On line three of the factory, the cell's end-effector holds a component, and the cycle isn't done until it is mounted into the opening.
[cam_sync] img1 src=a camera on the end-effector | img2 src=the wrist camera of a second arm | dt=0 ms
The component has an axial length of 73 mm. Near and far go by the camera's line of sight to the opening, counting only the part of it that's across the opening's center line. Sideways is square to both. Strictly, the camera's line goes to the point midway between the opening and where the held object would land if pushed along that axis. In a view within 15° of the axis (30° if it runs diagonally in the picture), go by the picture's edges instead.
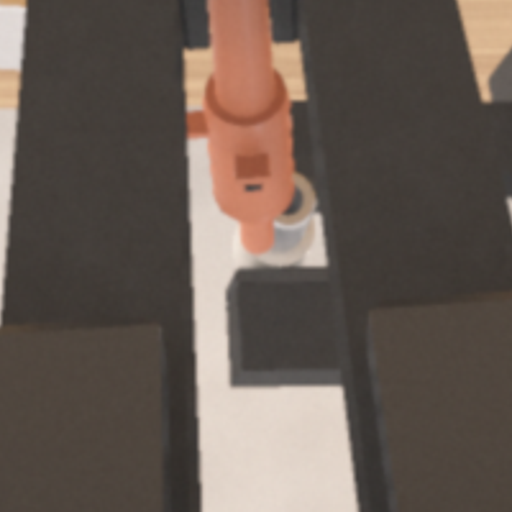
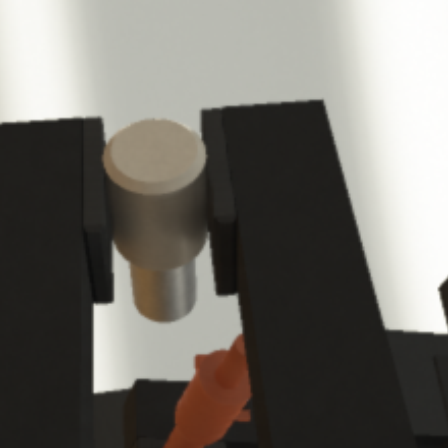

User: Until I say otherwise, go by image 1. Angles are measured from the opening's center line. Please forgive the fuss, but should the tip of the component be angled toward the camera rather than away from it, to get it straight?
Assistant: No

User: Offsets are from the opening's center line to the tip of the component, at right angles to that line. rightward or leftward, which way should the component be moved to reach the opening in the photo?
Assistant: rightward

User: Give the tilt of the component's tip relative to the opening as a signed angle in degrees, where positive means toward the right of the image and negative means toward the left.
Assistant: +12°

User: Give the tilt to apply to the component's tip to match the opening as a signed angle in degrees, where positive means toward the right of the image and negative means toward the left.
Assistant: -12°

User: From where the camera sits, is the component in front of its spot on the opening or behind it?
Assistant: in front

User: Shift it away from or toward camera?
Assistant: Away
